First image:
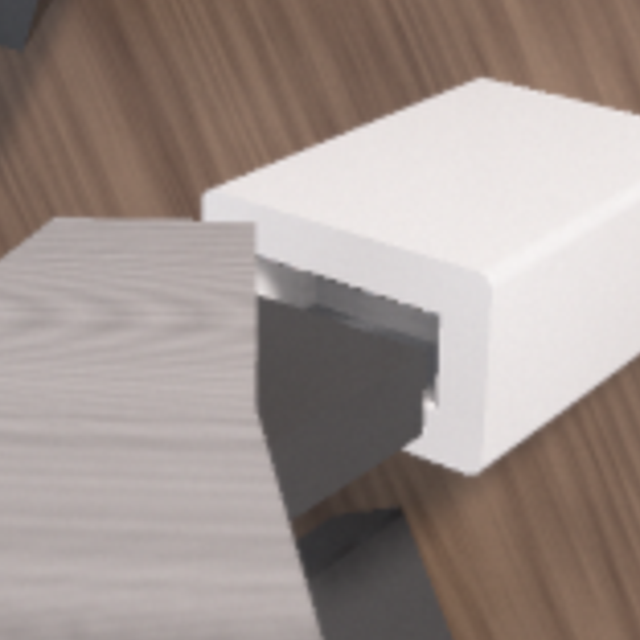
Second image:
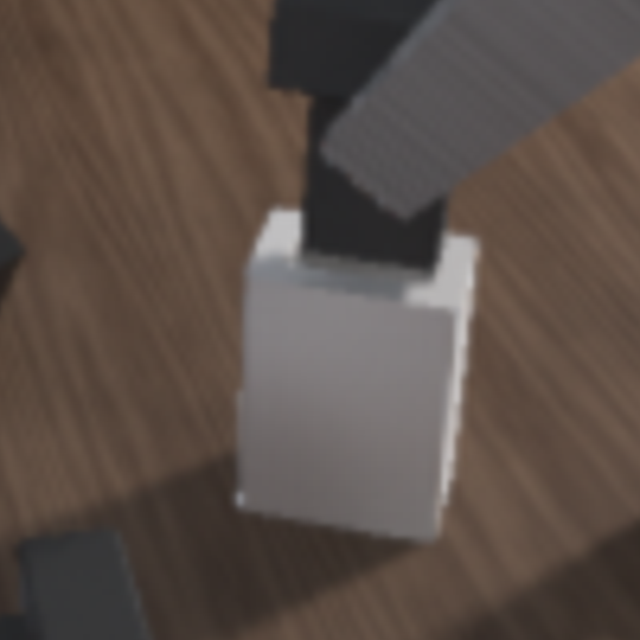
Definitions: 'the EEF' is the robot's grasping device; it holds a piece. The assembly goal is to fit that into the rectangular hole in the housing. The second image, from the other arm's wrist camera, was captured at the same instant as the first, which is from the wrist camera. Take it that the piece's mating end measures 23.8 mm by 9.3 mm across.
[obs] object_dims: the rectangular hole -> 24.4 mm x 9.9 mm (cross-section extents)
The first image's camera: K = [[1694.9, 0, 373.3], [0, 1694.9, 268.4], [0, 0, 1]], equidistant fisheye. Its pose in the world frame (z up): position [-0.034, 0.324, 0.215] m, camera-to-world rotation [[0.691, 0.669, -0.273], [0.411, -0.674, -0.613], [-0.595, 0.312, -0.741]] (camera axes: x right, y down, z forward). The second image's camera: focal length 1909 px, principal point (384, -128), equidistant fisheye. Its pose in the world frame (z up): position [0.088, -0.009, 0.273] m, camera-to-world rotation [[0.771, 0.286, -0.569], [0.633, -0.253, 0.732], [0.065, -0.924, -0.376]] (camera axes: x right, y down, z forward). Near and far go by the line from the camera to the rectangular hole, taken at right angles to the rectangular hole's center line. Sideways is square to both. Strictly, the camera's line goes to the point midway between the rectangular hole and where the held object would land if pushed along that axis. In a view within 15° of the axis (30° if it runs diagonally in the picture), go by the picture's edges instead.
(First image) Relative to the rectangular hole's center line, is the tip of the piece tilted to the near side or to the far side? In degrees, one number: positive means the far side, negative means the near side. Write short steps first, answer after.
If it were straight, the piece would be seen about 45° from end-on
It's seen about 44° from end-on
Its rear end leans 45 - 44 = 1° to the near side, so its tip points to the far side
So: 1
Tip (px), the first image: (329, 360)
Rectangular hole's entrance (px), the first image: (337, 328)
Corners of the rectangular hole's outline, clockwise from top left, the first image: (248, 256), (435, 318), (431, 405), (248, 338)
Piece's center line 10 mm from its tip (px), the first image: (268, 394)
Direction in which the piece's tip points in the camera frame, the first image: [0.59, -0.29, 0.76]
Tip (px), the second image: (372, 248)
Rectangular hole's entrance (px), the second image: (363, 257)
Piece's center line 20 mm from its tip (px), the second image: (381, 147)
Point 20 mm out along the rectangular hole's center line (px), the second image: (370, 159)
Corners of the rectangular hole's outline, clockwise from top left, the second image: (300, 232), (437, 253), (428, 284), (288, 262)
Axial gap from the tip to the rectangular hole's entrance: 3.5 mm
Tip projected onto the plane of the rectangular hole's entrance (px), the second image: (370, 264)
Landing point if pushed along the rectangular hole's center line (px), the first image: (350, 348)
